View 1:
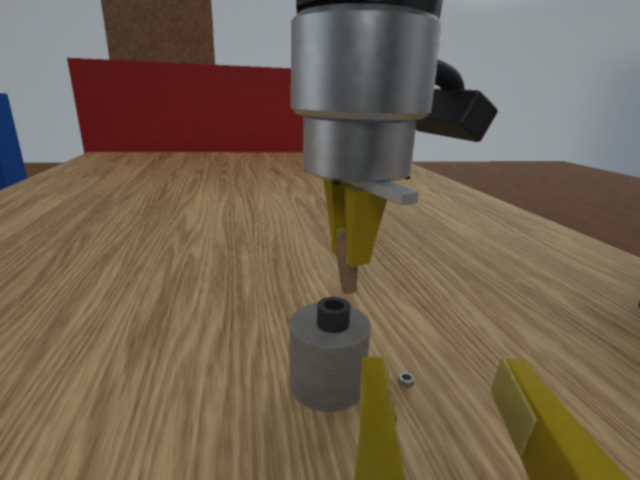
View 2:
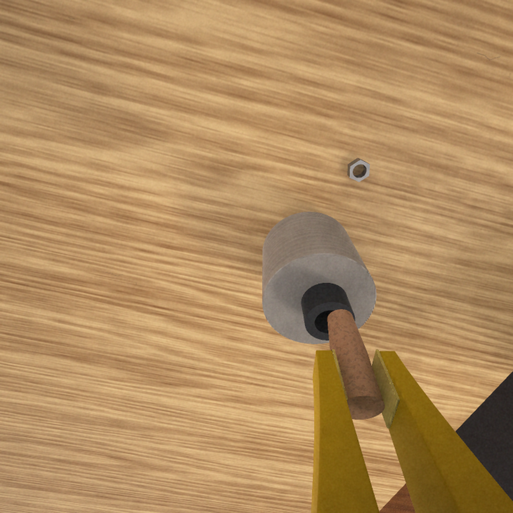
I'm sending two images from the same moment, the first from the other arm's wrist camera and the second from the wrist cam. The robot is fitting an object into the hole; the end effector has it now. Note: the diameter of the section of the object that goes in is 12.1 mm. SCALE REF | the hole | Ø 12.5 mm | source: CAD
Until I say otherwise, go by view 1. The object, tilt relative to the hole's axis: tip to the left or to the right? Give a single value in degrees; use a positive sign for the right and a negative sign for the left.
+6
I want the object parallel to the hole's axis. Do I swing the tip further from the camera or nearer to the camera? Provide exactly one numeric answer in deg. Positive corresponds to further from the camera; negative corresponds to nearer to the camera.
-2
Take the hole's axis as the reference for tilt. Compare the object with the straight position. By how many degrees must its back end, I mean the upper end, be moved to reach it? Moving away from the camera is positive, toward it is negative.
+2°
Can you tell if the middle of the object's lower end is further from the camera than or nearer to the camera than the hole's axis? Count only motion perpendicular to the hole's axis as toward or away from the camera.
Further
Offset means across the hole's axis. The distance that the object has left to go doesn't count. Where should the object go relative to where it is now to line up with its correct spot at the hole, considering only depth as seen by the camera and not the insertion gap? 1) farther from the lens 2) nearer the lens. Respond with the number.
2
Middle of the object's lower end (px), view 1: (349, 290)
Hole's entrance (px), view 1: (334, 304)
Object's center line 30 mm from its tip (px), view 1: (346, 245)
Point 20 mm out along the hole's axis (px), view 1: (335, 275)
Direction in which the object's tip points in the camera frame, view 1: [0.08, 0.92, 0.38]
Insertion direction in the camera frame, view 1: [-0.03, 0.93, 0.36]
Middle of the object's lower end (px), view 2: (339, 318)
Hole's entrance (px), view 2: (329, 322)
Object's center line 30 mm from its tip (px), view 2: (357, 393)
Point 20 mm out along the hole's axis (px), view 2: (340, 359)
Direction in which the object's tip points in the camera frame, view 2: [0.04, -0.58, 0.81]
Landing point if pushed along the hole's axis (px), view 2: (335, 303)
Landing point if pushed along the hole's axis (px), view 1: (348, 302)
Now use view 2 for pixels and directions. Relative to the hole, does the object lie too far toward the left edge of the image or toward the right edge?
It lies too far toward the right edge.
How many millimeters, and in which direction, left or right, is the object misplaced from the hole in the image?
4.2 mm, right
